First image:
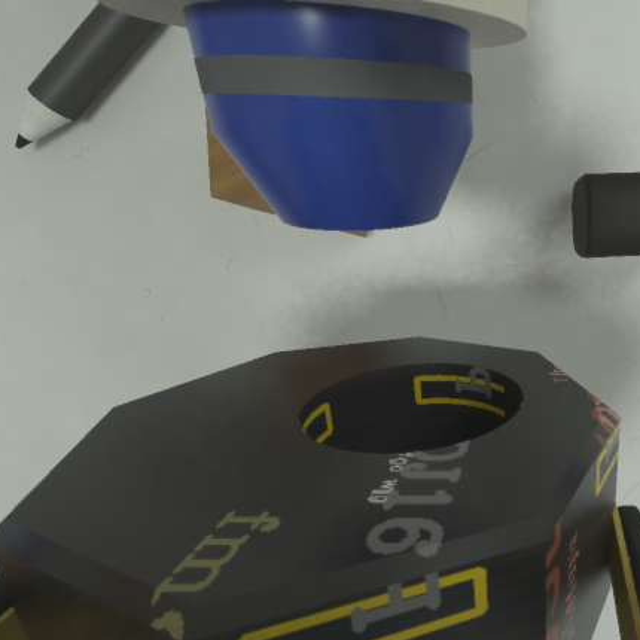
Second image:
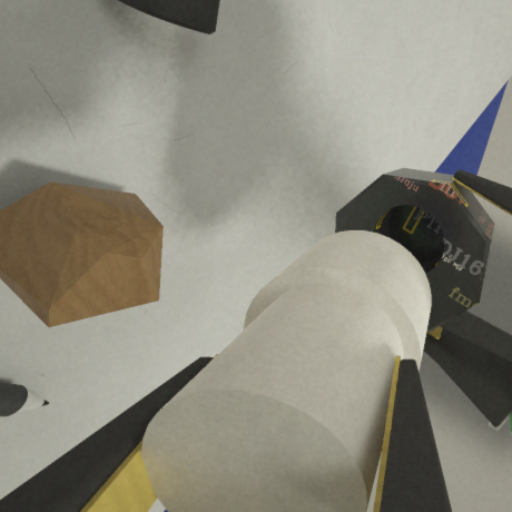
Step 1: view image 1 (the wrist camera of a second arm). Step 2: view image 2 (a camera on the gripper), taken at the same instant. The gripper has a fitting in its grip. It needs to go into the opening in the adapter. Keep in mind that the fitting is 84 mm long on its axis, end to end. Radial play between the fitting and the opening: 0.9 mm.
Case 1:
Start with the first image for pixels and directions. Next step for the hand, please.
Swing the fitting's tail end 7.6° farther from the camera, pivoting on its tip. Shift the fitting 4.7 mm right and 3.5 mm closer to the camera. Then slide it straight in.
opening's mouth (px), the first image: [416, 399]
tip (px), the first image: [363, 215]
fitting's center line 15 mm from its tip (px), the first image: [347, 89]
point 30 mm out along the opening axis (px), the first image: [397, 187]
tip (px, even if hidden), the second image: [377, 270]
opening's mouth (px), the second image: [408, 241]
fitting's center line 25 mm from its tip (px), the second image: [358, 302]
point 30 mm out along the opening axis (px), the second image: [385, 264]
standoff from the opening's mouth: 26.4 mm
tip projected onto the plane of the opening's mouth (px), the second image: [398, 249]
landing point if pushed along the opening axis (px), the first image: [383, 394]

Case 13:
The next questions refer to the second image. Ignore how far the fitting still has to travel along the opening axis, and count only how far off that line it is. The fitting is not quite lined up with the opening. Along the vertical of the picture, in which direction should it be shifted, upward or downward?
Upward

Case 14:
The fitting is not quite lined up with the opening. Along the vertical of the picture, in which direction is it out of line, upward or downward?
Downward
